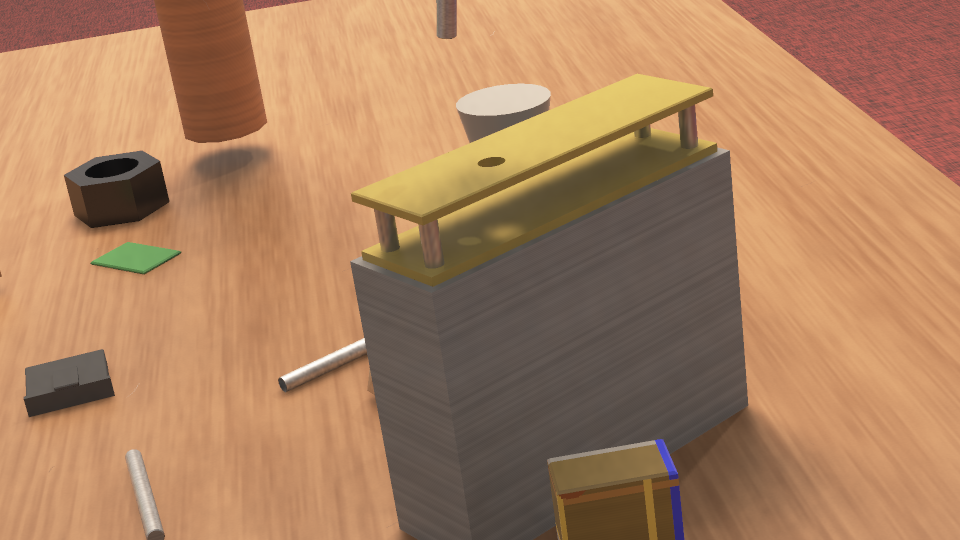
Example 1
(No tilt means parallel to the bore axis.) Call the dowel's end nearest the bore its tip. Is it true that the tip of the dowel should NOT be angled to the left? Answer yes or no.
yes
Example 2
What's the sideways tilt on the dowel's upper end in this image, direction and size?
Right, 8°
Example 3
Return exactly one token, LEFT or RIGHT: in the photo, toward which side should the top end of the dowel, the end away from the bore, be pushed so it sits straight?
LEFT
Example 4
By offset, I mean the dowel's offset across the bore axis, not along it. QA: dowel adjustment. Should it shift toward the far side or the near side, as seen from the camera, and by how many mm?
Near side, 13.3 mm
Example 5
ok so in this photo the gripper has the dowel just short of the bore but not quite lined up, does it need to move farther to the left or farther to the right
farther to the right
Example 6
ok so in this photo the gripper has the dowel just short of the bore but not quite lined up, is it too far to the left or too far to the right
too far to the left
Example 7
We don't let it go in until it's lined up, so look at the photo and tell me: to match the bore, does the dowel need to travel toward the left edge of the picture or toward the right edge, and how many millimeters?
Toward the right edge, 6.9 mm
